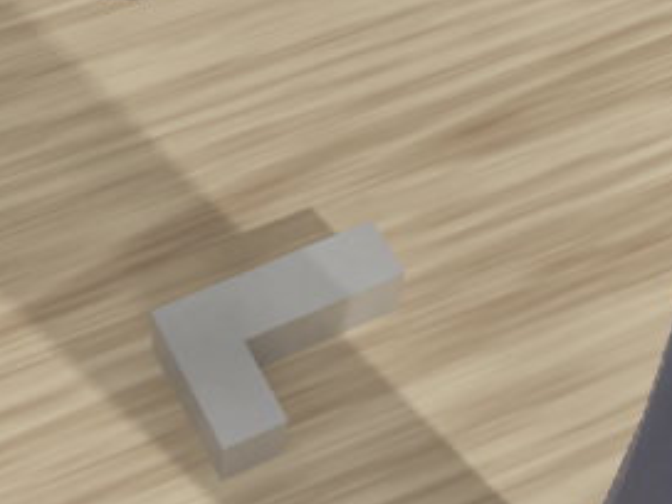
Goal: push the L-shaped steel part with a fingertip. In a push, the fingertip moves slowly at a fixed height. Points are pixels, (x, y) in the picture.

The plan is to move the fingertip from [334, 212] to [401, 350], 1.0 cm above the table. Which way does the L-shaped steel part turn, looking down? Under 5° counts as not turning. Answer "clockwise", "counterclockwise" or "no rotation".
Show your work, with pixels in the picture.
In the picture, it goes mostly down.
The center of mass is at [264, 338]. Projected to the push's height, it's at [263, 344].
The push's line passes right of the center of mass.
Pushing down, right of the center of mass, turns it clockwise.
Answer: clockwise
